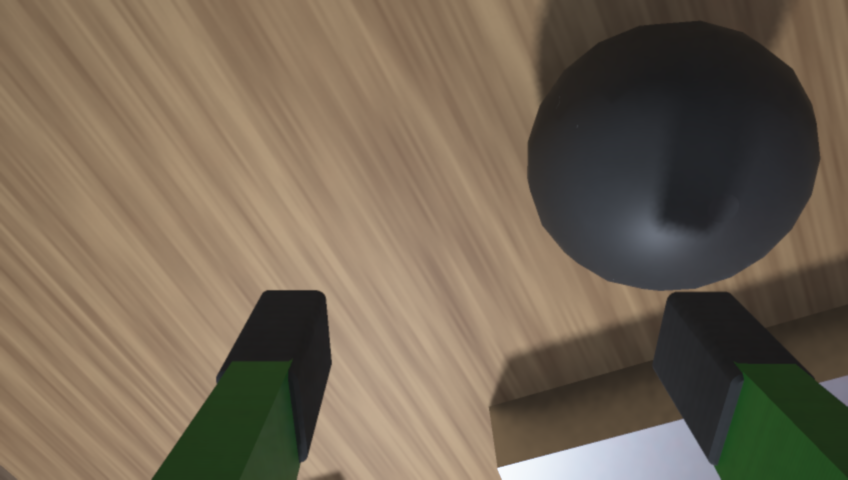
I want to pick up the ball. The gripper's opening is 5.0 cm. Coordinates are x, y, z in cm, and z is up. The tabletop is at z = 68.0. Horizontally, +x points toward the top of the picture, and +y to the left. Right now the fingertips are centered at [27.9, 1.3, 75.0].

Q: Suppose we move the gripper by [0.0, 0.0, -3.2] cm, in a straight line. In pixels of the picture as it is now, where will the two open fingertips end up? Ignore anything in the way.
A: [355, 241] and [598, 242]

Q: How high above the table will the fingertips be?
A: 3.9 cm

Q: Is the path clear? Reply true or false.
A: false

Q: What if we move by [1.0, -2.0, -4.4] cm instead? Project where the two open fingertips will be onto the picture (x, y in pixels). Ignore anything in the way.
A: [449, 177] and [679, 177]

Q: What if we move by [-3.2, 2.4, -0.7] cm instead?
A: [222, 450] and [484, 451]

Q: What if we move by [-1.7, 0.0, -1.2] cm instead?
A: [347, 367] and [616, 368]

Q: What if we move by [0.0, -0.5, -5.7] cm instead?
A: [388, 199] and [589, 199]
